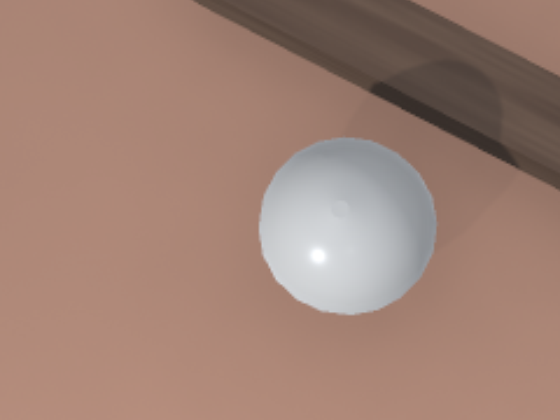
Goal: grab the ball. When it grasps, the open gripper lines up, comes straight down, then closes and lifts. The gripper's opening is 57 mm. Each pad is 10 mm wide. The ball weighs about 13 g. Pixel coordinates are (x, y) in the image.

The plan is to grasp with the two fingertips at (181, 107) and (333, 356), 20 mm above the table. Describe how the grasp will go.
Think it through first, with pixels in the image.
Way in: clear.
The fingers overlap it by 11 mm from their tips.
They only catch its edge, so the first finger pushes it aside.
Answer: A finger catches its edge, and pushes it aside.
